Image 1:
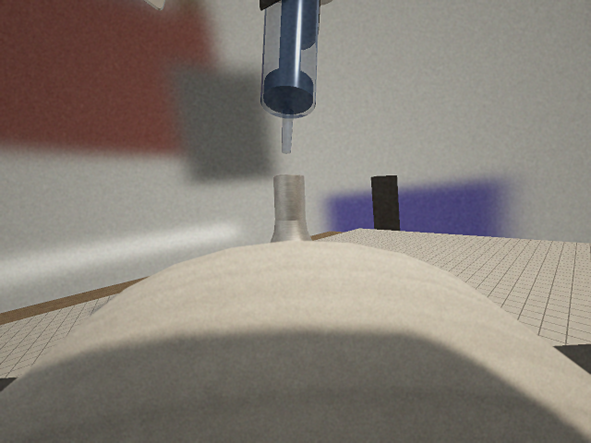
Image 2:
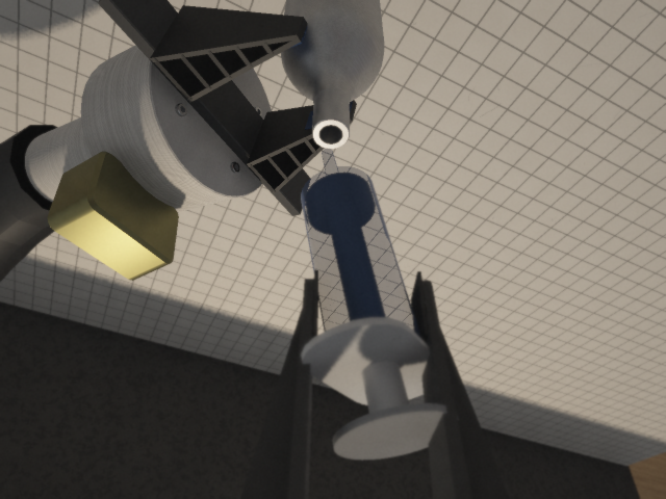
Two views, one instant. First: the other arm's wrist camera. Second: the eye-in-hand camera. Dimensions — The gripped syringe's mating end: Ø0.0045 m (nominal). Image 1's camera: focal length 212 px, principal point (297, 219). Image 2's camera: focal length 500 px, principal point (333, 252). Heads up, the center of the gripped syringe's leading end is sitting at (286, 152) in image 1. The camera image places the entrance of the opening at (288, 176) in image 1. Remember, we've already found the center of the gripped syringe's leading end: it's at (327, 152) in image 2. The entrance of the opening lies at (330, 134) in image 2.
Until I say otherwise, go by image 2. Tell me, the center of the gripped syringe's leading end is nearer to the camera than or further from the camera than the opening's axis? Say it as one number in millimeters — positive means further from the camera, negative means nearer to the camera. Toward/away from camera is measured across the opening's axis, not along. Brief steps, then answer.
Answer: Image 2: tip at (327, 152), opening at (330, 134)
Image 1: tip at (286, 152), opening at (288, 176)
Let g be the gap along the axis, d the offset away from image 2's camera, and s the offset to the right in image 2
s ≈ -1.1 mm
In image 2 it looks 5.5 mm out along the axis: 0.62 g + 0.79 d = 5.5
In image 1 it looks 9.1 mm out along the axis: 1.0 g + 0.05 d - 0.08 s = 9.1
Solving: g = 9.0 mm, d = -0.1 mm
Final answer: -0.1

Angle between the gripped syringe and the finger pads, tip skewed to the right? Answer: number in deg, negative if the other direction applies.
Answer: -10

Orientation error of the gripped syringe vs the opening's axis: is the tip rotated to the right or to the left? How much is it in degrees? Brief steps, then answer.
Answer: Tip at (327, 152)
50 mm back along its center line: (357, 277)
If it were straight, that would be at (324, 280)
The difference has a component of 33.4 px to the right
At about 3.91 px/mm, that's 33.4 / 3.91 = 8.5 mm
Its back end leans asin(8.5 / 50) = 10° that way, so its tip points to the left
Final answer: 10° left

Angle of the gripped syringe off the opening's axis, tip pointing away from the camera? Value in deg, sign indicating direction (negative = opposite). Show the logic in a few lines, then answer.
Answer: If it were straight, the gripped syringe would be seen about 40° from end-on
It's seen about 40° from end-on
Its back end leans 40 - 40 = 0°
Final answer: 0

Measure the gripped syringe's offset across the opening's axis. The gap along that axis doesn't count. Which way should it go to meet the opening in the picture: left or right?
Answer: Right

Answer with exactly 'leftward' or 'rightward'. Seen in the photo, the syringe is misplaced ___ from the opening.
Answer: leftward
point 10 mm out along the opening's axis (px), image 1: (287, 150)
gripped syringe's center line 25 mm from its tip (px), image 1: (288, 90)
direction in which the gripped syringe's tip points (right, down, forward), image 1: [-0.04, 1.00, -0.05]
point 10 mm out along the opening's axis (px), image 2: (330, 154)
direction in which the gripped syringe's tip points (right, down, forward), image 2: [-0.16, -0.77, 0.62]
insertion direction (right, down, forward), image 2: [0.01, -0.78, 0.62]
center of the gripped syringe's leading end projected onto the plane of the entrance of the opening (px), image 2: (327, 134)
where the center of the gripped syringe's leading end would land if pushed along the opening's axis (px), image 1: (287, 175)
